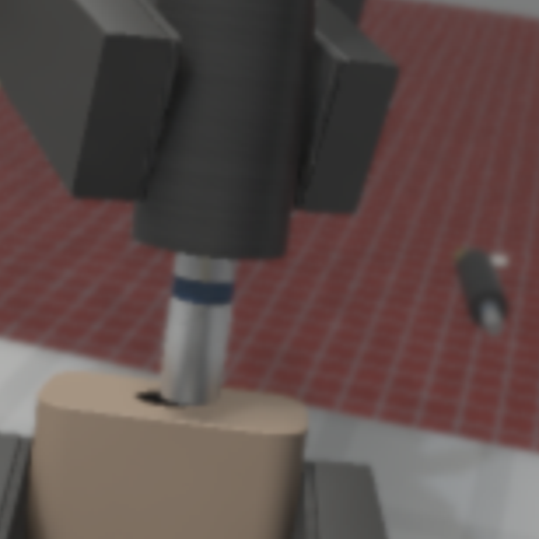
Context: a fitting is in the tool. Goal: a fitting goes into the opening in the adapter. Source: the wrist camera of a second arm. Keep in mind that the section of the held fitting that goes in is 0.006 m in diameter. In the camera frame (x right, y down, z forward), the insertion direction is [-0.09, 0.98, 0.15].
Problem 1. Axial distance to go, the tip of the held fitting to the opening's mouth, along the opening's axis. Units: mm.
1.8 mm
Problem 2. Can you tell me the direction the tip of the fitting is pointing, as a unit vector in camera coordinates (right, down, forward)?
[-0.10, 0.98, 0.19]
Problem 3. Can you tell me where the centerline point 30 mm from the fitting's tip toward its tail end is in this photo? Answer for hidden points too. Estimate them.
(226, 90)
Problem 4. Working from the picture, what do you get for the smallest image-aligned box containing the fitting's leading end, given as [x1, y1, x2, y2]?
[159, 387, 219, 406]
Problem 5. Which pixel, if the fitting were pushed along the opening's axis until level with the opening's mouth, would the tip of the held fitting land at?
(187, 414)
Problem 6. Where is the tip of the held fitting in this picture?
(189, 396)
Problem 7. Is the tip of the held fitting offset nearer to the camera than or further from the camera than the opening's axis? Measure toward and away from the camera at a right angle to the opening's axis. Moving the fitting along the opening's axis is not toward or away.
Nearer
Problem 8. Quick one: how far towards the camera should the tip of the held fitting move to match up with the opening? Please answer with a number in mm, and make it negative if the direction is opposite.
-4.8
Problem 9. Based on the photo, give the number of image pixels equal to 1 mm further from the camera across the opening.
2.5
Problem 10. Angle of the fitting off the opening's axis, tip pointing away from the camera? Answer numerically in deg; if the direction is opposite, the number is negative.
2
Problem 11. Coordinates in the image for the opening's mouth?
(164, 399)
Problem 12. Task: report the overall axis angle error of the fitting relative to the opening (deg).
2 degrees
